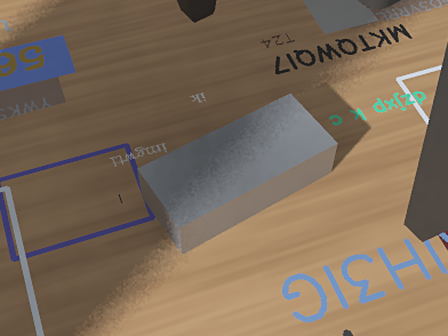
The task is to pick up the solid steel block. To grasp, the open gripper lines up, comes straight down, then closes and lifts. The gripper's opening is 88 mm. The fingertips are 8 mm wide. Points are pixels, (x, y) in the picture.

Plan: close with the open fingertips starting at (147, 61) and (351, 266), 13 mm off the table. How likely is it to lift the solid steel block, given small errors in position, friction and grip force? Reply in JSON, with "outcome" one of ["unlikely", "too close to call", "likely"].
{"outcome": "too close to call"}
